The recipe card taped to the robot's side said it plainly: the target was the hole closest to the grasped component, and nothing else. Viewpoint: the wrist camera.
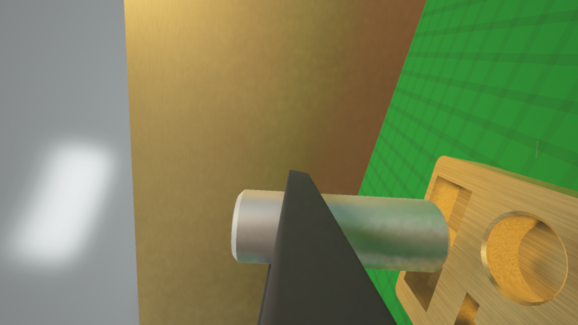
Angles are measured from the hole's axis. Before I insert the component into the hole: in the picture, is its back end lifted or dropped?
Dropped
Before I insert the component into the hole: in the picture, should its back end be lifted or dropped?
Lifted
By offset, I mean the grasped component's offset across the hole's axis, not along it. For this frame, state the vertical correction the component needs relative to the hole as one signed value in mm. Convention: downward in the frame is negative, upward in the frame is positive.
-1.8 mm
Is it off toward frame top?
Yes
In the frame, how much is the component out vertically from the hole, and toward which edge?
1.8 mm, toward the top edge
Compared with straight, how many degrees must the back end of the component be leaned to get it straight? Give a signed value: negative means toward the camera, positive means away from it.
-3°
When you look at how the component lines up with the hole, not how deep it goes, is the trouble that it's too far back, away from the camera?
Yes
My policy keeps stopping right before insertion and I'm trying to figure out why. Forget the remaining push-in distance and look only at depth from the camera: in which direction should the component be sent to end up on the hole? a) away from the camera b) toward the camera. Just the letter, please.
b
